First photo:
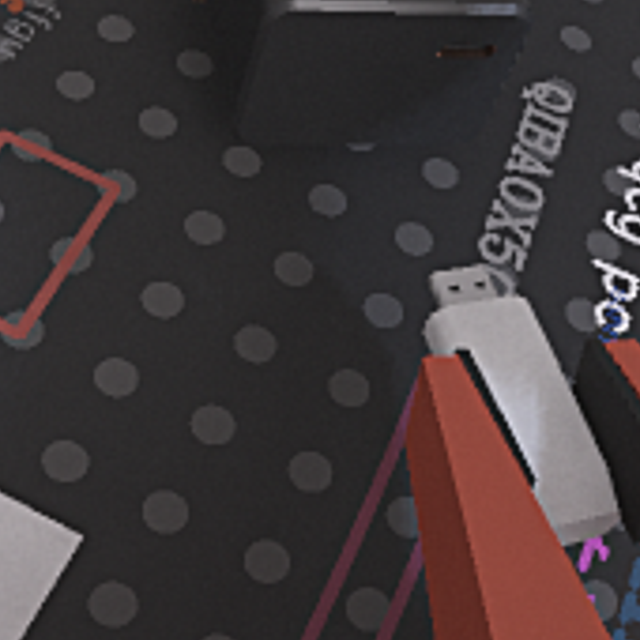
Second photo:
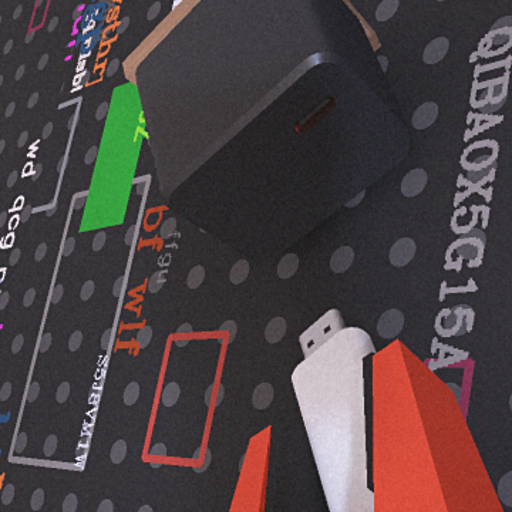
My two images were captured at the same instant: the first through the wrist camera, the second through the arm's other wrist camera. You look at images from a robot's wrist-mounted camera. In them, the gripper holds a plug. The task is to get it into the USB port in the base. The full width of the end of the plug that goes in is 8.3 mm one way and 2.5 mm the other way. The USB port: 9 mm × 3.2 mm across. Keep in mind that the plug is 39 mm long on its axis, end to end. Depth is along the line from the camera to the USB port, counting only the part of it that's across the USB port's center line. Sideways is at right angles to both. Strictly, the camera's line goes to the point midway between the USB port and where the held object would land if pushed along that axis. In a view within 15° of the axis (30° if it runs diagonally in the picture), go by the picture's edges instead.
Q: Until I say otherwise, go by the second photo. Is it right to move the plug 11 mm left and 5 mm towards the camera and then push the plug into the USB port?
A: Not yet. That move goes the wrong way. Swing the plug's tail end 10 degrees away from the camera, pivoting on its leading end. Twist it 3 degrees clockwise, as seen from its tail end. Shift the plug 11 mm right and 5 mm towards the camera. Then push it straight in.

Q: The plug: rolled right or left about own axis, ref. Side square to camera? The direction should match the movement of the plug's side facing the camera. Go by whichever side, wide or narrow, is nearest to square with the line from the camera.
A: Left
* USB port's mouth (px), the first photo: (467, 51)
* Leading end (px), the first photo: (455, 274)
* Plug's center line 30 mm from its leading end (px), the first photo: (542, 465)
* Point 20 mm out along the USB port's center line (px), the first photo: (502, 158)
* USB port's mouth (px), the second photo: (315, 114)
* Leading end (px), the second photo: (319, 325)
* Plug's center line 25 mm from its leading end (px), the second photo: (360, 448)
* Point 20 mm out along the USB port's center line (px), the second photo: (346, 196)
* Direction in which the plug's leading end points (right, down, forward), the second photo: [-0.25, -0.76, 0.60]
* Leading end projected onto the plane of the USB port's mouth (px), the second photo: (265, 156)
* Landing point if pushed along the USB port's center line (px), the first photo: (392, 49)

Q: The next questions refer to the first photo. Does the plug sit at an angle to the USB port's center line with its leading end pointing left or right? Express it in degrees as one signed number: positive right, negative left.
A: -9

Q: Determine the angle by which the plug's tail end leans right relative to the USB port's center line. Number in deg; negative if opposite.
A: 9
